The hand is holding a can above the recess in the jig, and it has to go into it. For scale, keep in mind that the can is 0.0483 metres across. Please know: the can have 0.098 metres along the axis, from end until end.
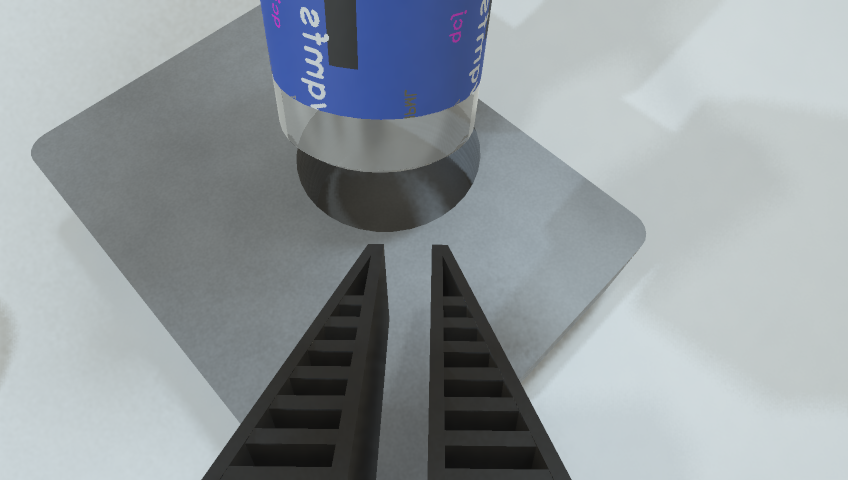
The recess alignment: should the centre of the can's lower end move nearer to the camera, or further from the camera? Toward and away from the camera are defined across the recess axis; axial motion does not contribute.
further
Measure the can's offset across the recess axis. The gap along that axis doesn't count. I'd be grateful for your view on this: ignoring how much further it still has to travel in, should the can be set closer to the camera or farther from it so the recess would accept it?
farther
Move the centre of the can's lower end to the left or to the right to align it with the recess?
right
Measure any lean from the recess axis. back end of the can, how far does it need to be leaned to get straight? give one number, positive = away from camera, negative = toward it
-18°
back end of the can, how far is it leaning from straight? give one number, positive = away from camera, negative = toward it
+18°
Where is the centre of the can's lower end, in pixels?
(378, 119)
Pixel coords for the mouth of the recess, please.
(388, 150)
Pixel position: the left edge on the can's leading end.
(289, 121)
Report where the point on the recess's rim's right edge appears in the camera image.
(478, 139)
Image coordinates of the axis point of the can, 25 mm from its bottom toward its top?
(378, 19)
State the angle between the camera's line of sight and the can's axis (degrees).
59°
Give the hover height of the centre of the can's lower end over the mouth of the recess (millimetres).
14.3 mm
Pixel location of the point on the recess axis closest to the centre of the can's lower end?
(384, 116)
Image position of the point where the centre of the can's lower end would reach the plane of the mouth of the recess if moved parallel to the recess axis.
(383, 153)
